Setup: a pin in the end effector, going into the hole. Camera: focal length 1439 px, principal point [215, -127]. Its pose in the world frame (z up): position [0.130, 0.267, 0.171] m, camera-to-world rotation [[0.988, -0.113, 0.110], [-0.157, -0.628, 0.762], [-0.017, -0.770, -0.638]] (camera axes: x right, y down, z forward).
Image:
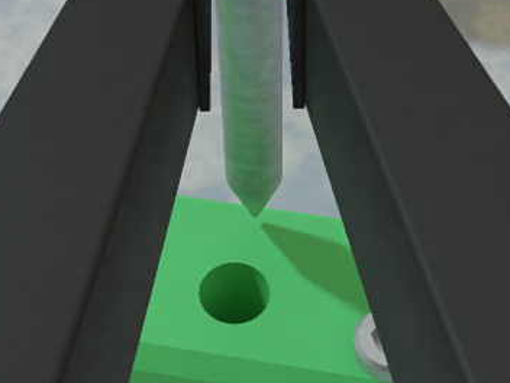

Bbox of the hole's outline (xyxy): [198, 262, 270, 324]
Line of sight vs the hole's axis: 34°

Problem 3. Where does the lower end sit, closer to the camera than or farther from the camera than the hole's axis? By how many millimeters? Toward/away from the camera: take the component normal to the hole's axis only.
8 mm farther

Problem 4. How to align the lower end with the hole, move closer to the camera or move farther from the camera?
Closer

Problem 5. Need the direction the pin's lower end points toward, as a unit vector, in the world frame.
[0.05, 0.17, -0.98]

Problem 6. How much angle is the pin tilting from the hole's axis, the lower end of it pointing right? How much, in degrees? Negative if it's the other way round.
1
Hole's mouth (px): [234, 292]
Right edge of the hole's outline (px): [270, 292]

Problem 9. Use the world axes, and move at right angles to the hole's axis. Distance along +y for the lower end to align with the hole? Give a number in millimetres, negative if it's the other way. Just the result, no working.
-8
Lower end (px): [255, 213]
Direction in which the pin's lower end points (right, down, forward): [0.03, 0.65, 0.76]
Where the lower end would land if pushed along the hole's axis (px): [255, 221]

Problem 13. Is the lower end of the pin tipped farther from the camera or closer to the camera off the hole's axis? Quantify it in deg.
10° farther

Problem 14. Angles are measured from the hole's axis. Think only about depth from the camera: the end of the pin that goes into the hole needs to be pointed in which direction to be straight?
Toward the camera

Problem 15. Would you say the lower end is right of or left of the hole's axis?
Right

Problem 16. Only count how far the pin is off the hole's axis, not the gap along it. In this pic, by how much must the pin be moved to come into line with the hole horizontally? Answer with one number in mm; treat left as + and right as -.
+2 mm
